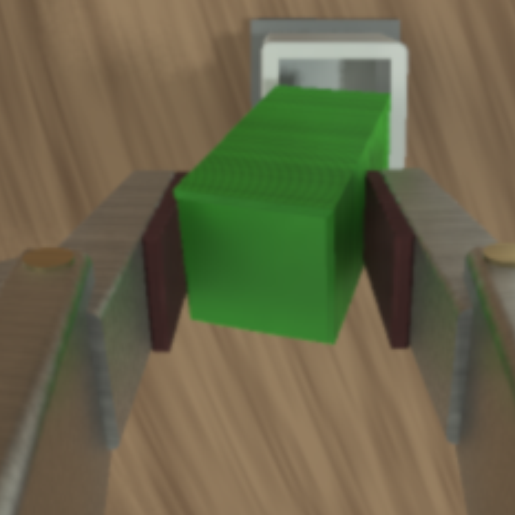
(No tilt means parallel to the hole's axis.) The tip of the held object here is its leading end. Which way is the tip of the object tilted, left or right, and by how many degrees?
Right, 18.2 degrees
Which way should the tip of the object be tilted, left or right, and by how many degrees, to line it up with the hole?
Left, 18.2 degrees
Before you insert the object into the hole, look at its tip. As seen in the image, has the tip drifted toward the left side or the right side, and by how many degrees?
The right side, 18.2 degrees
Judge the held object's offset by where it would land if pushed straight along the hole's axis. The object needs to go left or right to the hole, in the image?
Right
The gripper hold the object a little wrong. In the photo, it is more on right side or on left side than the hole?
Left side
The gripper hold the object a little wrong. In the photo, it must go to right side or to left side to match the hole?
Right side
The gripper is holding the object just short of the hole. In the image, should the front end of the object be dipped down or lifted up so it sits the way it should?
down
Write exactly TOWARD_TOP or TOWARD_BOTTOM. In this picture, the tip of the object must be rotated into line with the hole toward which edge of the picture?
TOWARD_BOTTOM
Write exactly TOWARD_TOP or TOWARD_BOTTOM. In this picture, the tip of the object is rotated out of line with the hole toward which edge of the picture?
TOWARD_TOP
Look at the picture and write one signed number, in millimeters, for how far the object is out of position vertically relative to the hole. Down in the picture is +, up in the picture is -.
+2.8 mm
